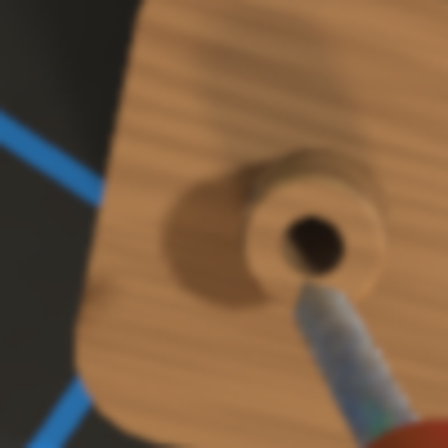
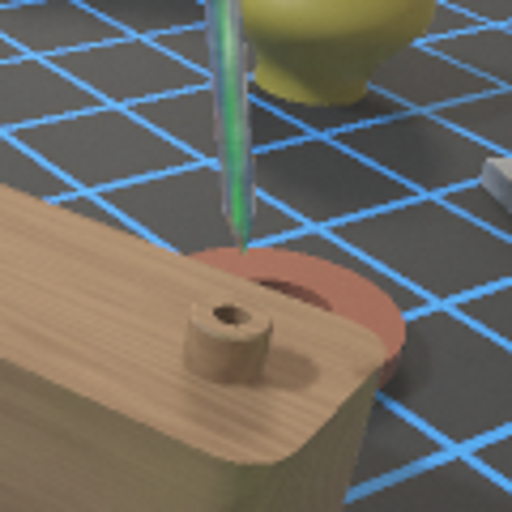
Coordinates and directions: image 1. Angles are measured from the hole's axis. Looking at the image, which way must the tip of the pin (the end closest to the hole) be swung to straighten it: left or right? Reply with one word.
right

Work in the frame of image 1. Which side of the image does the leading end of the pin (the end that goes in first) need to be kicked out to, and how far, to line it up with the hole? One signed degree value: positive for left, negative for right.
-15°
